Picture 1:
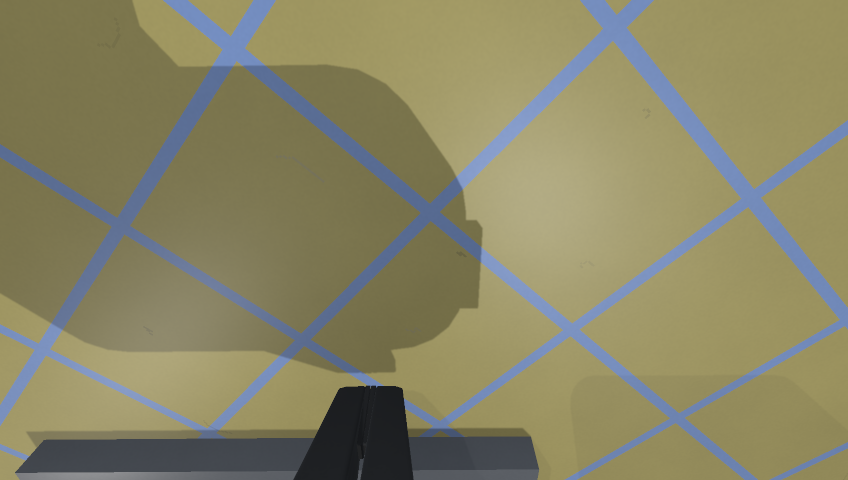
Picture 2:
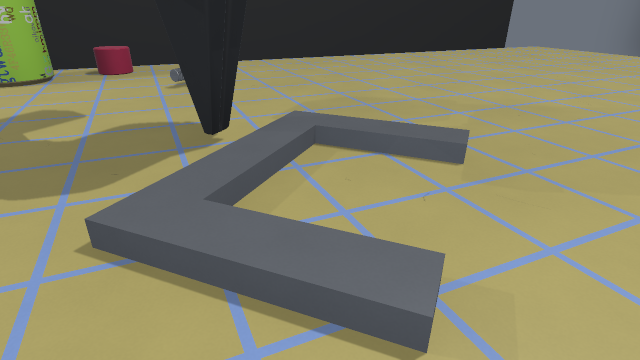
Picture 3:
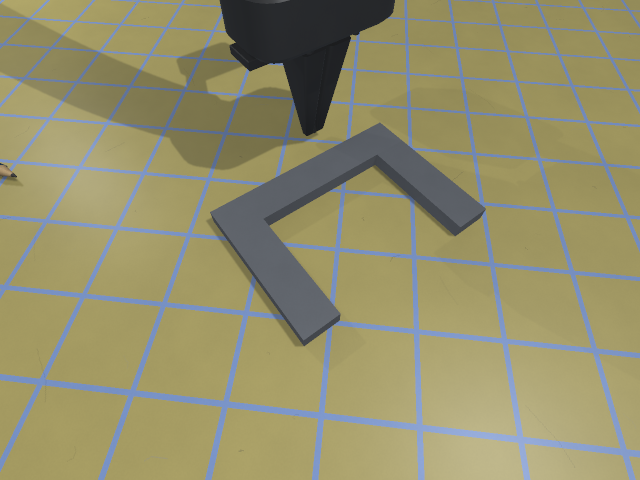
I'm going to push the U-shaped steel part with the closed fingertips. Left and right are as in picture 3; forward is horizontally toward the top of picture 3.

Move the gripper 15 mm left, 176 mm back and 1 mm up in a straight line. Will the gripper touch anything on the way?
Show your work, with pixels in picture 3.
Path of the gripper's tip: (313, 131) to (280, 357)
Height above the table: 7 mm to 7 mm
After 31 mm, a finger hits the U-shaped steel part at (310, 159).
Answer: Yes.
